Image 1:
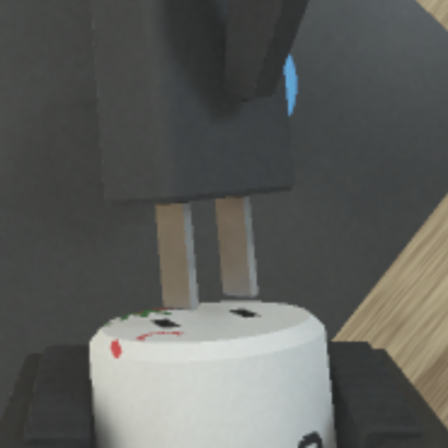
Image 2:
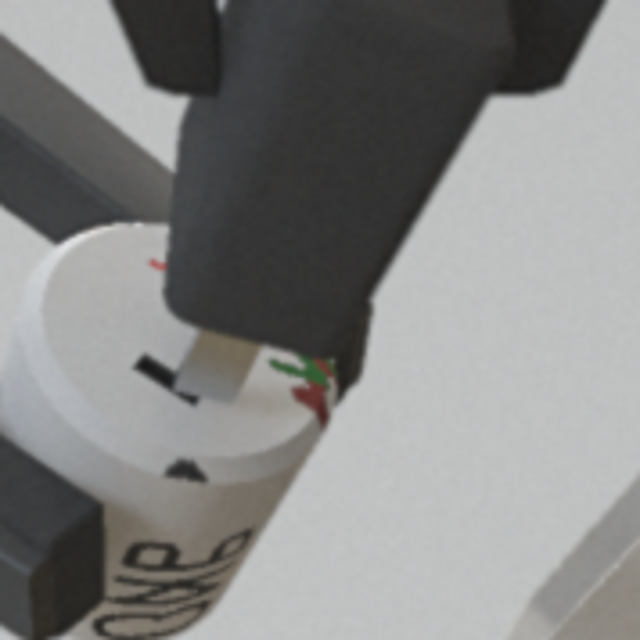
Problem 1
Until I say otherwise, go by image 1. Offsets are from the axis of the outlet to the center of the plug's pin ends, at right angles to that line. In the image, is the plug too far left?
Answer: No
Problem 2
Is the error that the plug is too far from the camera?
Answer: Yes
